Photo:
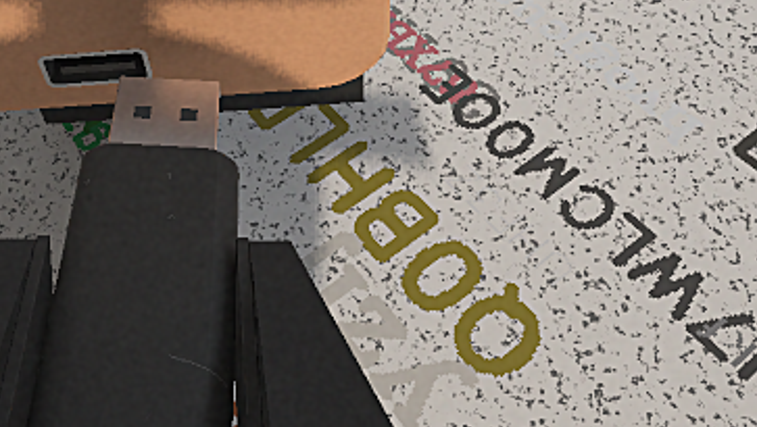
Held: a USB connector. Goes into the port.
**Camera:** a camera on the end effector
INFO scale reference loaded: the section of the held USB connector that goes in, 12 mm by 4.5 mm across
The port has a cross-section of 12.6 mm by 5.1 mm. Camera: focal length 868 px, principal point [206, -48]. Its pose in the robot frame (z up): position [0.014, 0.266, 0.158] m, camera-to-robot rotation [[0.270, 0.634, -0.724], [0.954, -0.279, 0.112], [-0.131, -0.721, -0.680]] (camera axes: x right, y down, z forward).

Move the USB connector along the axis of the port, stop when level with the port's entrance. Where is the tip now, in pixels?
[171, 58]
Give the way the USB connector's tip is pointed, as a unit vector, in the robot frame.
[-0.95, 0.31, -0.11]
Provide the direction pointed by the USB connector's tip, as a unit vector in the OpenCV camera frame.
[0.05, -0.60, 0.80]
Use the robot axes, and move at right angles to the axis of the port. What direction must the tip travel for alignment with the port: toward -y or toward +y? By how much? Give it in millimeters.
-y, 9.4 mm
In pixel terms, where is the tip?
[169, 90]
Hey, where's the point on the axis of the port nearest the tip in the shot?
[91, 100]
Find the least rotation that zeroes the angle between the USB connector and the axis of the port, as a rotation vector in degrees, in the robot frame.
[2, 6, 2]
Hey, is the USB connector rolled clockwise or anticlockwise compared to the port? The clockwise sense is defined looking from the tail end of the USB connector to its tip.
clockwise
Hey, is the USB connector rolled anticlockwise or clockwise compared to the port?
clockwise
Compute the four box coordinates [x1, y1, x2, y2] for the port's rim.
[41, 51, 148, 84]
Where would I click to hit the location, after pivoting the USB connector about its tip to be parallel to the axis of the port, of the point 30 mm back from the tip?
[157, 343]
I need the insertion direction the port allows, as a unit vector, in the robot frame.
[-0.96, 0.28, 0.00]
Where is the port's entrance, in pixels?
[95, 68]
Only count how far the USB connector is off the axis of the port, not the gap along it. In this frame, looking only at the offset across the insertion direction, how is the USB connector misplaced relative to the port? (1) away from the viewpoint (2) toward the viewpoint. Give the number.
2
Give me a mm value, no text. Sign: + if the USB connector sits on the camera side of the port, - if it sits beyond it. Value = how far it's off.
3.2
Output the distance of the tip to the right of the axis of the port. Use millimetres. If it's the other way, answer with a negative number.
9.3
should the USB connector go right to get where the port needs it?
no
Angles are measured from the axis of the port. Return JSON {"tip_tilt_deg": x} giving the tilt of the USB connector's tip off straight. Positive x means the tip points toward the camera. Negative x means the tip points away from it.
{"tip_tilt_deg": -6}
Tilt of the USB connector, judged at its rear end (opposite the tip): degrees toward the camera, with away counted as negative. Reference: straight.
6°
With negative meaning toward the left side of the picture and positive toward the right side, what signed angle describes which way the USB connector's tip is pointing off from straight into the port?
+3°
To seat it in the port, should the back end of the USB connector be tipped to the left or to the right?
right
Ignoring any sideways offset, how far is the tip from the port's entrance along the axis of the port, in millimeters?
5.0 mm
